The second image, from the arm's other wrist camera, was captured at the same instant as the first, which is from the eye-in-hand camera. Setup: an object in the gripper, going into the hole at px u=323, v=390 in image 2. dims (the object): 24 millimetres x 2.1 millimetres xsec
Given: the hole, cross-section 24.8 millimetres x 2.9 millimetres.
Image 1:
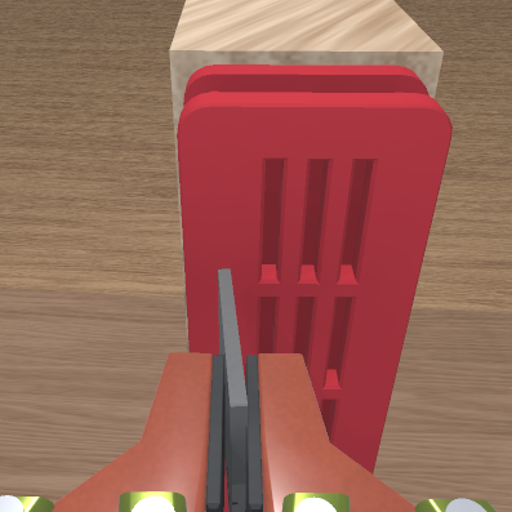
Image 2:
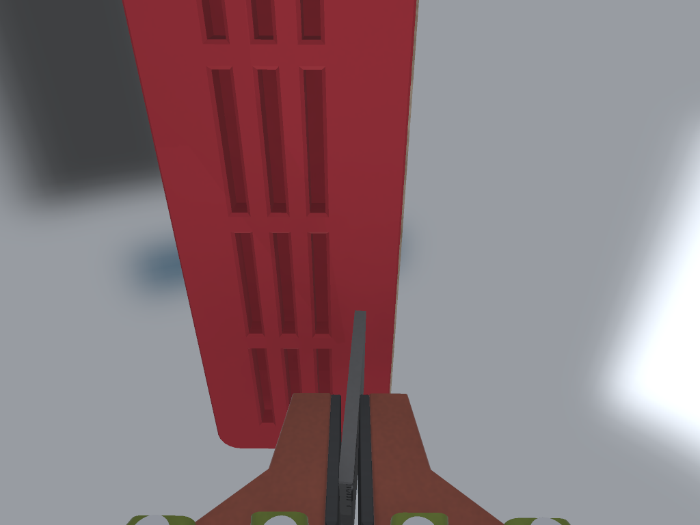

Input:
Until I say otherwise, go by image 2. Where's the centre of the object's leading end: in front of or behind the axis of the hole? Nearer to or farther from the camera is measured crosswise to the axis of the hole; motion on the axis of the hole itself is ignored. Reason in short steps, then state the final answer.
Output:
Image 2: leading end at (359, 350), hole at (323, 390)
Image 1: leading end at (224, 327), hole at (272, 225)
Let g be the gap along the axis, d the offset away from image 2's camera, and s the offset to the right in image 2
s ≈ 7.5 mm
In image 2 it looks -8.2 mm out along the axis: 0.74 g + 0.67 d - 0.03 s = -8.2
In image 1 it looks 17.3 mm out along the axis: 0.58 g - 0.81 d - 0.11 s = 17.3
Solving: g = 5.8 mm, d = -18.3 mm
=> In front
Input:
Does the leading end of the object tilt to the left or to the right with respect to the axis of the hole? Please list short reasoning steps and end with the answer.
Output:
Leading end at (359, 350)
30 mm back along its center line: (347, 503)
If it were straight, that would be at (362, 488)
The difference has a component of 14.1 px to the left
At about 6.52 px/mm, that's 14.1 / 6.52 = 2.2 mm
Its tail end leans asin(2.2 / 30) = 4° that way, so its leading end points to the right
=> Right
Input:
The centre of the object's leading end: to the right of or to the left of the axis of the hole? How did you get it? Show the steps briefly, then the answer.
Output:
Leading end at (359, 350), hole at (323, 390)
Gap along the axis ≈ 5.9 mm
Pushed straight in, it lands at (359, 331)
Its miss has a component of 33.8 px to the right
Scale that way ≈ 4.48 px/mm
Offset = 33.8 / 4.48 = 7.5 mm
=> Right
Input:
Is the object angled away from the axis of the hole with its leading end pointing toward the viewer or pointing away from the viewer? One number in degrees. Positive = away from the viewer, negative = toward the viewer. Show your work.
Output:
If it were straight, the object would be seen about 43° from end-on
It's seen about 52° from end-on
Its tail end leans 52 - 43 = 9° away from the viewer, so its leading end points toward the viewer
=> -9
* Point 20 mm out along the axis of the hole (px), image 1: (279, 307)
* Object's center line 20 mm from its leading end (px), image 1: (232, 409)
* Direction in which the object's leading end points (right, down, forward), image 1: [-0.07, -0.39, 0.92]
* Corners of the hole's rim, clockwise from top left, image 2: (315, 350), (329, 350), (331, 425), (319, 425)
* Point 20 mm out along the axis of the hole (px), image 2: (318, 467)
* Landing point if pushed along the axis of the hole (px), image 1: (225, 304)
